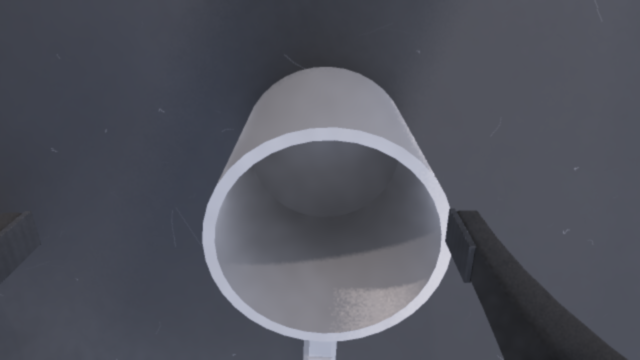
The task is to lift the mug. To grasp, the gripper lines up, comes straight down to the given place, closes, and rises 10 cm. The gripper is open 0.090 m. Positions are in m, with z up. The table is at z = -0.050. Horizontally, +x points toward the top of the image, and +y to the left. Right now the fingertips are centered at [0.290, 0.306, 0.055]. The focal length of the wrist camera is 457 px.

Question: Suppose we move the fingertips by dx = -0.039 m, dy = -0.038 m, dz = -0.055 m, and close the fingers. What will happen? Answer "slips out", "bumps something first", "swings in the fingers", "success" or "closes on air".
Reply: bumps something first

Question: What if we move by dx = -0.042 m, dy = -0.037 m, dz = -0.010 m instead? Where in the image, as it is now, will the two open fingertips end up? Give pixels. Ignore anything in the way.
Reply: [229, 338] and [551, 337]

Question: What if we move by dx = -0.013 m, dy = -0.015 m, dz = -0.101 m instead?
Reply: [211, 133] and [418, 132]

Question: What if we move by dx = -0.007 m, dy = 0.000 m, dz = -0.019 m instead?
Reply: [85, 212] and [424, 211]

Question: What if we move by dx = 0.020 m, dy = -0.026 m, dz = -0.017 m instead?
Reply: [164, 116] and [548, 114]

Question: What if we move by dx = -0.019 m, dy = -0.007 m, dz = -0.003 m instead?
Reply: [93, 289] and [463, 287]

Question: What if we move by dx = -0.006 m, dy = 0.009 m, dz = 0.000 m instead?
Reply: [3, 251] and [401, 249]
